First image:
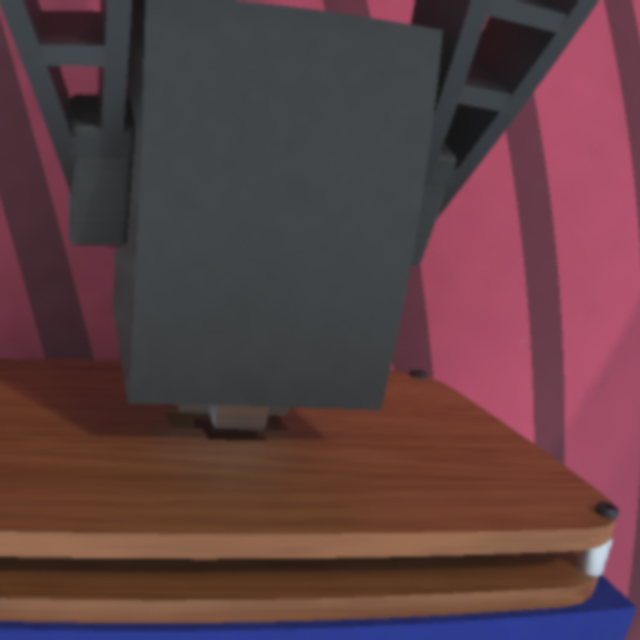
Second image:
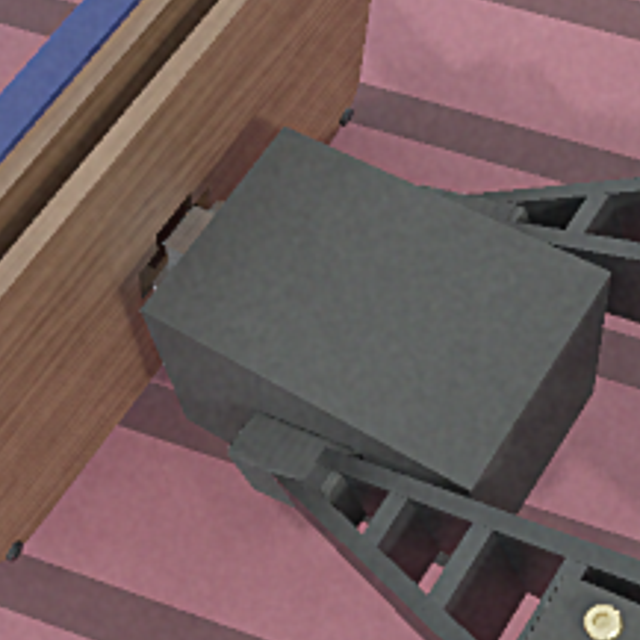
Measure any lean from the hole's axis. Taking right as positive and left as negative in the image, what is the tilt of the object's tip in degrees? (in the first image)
-3°
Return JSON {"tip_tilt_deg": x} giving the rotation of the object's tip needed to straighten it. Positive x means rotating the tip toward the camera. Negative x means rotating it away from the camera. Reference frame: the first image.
{"tip_tilt_deg": 10}
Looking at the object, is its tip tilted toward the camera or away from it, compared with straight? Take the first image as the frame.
away
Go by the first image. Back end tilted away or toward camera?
toward
